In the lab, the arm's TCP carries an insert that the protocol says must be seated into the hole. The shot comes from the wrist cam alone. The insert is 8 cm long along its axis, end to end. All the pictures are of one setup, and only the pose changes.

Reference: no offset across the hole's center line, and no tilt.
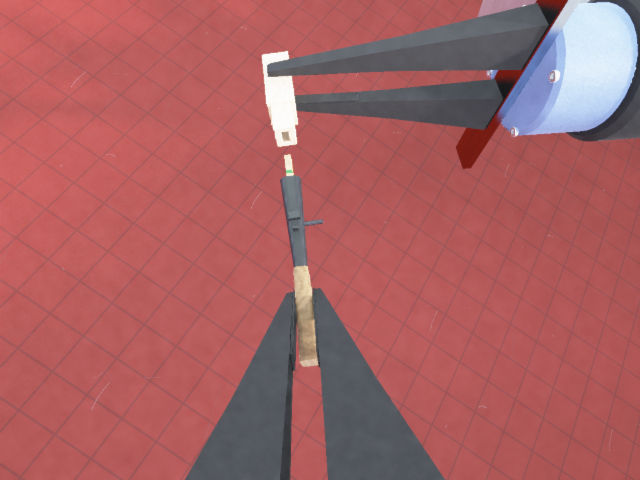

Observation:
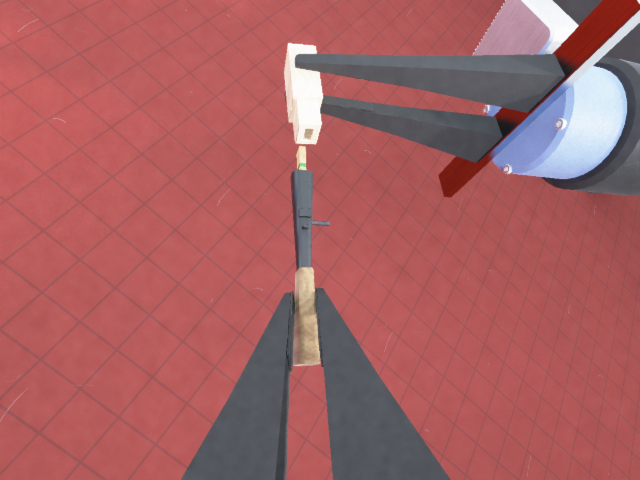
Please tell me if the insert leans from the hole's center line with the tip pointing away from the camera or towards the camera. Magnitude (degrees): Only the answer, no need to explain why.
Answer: Towards, 6.0°
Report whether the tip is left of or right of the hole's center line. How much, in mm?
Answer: Left, 3.3 mm
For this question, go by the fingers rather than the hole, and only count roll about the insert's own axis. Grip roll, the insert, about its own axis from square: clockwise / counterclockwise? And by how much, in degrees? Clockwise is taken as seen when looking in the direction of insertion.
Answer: Clockwise, 16.1°
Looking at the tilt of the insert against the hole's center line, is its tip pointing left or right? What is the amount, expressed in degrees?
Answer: Right, 4.1°
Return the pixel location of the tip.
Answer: (301, 150)
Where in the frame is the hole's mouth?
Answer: (308, 134)
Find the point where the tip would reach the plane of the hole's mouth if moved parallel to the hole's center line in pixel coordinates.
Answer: (300, 142)
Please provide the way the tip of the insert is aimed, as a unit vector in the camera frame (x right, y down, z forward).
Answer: [-0.04, -0.95, 0.32]

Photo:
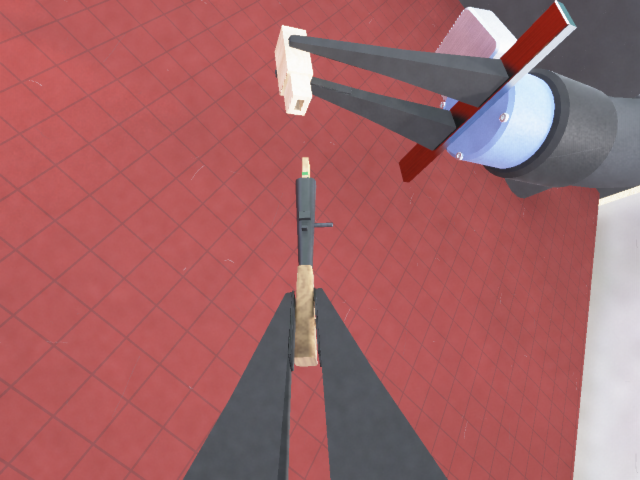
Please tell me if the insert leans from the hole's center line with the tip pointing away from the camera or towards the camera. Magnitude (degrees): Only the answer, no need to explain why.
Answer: Away, 3.1°
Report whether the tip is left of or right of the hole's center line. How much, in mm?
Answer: Left, 0.4 mm
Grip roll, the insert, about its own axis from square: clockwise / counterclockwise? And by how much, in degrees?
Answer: Clockwise, 0.2°
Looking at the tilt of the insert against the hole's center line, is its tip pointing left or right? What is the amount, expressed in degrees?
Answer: Right, 6.5°
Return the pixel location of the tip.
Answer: (306, 161)
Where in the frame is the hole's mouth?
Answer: (298, 105)
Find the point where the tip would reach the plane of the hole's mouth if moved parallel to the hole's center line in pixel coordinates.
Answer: (298, 107)
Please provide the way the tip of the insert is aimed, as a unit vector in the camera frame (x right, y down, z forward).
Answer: [-0.01, -0.88, 0.47]
